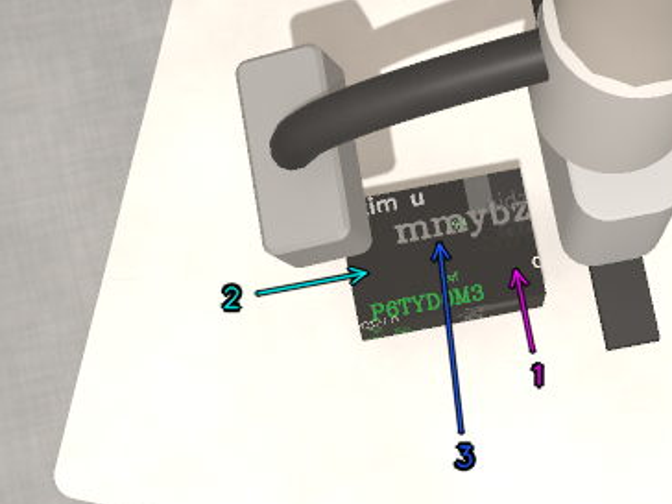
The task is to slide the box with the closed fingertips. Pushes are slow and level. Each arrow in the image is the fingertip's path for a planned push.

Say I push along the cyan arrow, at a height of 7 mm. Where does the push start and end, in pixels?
From [257, 293] to [365, 272]

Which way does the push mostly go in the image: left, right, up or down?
right

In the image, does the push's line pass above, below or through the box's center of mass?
Through it

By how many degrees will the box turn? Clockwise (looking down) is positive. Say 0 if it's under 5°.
0
